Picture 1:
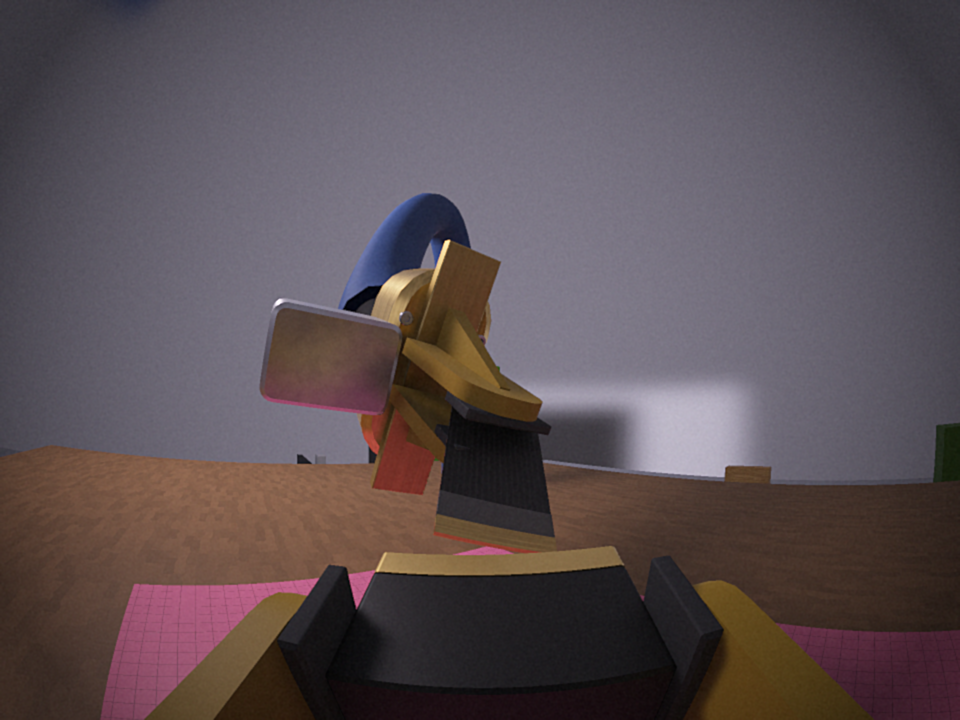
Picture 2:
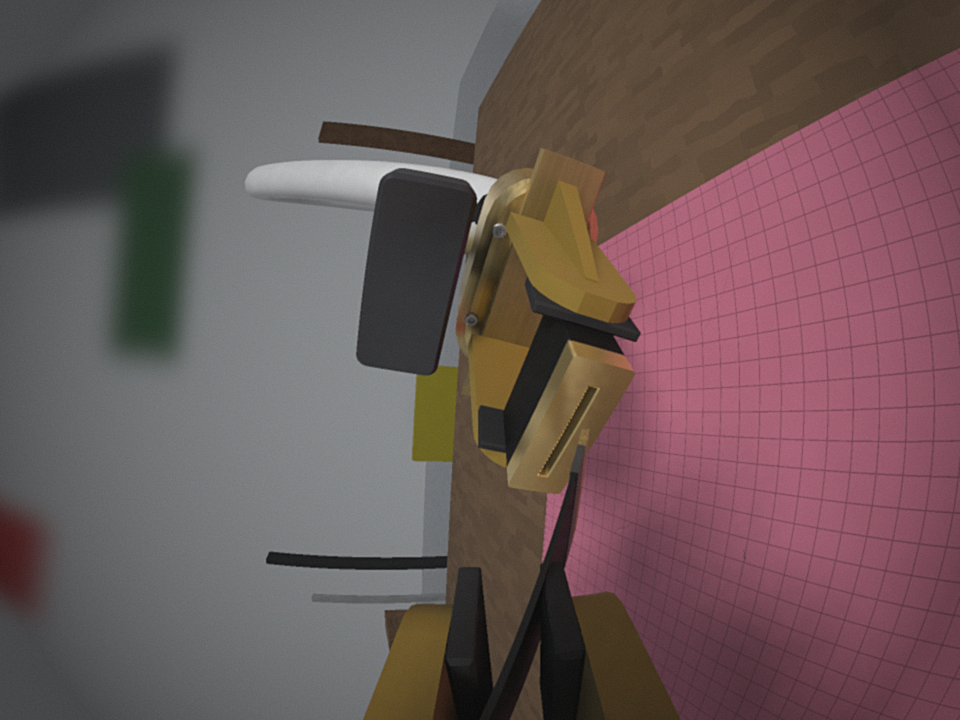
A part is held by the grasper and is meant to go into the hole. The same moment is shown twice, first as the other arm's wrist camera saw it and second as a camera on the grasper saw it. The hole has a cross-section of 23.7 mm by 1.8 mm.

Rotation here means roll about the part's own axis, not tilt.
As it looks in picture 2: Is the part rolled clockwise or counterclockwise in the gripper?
clockwise

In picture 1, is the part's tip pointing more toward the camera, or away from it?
toward

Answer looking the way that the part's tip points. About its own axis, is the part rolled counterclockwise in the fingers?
no

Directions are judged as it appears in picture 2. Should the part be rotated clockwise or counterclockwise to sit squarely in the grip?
counterclockwise

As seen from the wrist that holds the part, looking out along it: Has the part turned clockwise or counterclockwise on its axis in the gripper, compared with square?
clockwise
